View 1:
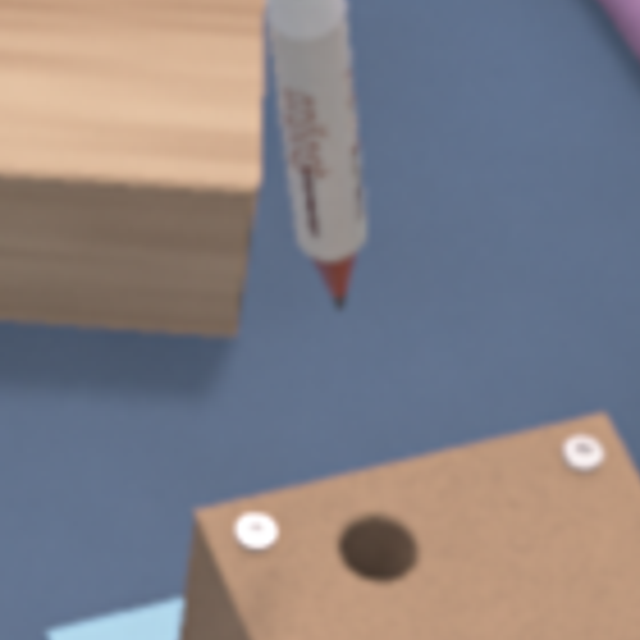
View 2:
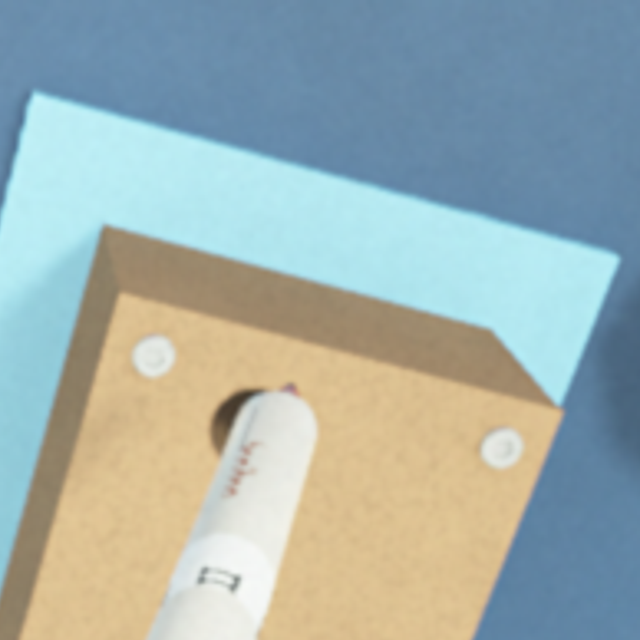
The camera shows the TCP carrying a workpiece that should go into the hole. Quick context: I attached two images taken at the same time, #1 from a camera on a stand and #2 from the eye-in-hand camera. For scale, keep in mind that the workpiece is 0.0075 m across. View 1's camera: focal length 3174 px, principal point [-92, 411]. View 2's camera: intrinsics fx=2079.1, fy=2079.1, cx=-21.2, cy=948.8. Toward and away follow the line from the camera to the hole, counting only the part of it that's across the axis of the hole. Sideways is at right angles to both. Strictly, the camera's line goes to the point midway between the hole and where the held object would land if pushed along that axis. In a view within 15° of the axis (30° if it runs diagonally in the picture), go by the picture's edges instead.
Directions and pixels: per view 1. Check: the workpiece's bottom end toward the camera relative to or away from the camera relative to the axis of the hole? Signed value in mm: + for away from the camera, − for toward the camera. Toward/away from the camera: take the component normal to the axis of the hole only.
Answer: 9
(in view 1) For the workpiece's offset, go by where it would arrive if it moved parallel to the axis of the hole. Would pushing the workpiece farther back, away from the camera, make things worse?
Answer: Yes
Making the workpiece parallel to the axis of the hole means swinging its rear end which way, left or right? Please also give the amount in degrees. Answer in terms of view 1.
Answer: 9° right
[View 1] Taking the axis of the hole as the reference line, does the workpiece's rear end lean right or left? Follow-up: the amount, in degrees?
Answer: 9° left
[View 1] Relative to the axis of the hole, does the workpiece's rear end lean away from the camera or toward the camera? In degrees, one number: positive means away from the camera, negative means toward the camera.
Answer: -9
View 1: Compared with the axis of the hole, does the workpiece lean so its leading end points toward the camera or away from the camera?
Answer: away
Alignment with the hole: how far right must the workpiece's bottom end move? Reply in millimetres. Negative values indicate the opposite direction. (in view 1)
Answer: 10
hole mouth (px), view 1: [378, 547]
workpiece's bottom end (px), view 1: [340, 307]
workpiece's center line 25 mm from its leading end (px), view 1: [325, 180]
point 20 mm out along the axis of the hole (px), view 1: [401, 444]
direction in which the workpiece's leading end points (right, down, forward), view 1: [0.18, 0.50, 0.85]
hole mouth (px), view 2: [251, 430]
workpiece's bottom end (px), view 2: [291, 386]
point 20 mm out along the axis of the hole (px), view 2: [272, 485]
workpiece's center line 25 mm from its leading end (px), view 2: [264, 463]
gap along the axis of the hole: 30 mm
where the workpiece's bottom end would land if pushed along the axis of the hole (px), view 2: [256, 311]
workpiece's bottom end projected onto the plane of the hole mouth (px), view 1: [310, 470]
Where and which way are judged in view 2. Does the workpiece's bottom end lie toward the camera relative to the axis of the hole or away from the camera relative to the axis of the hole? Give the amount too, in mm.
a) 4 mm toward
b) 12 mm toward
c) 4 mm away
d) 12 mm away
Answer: b
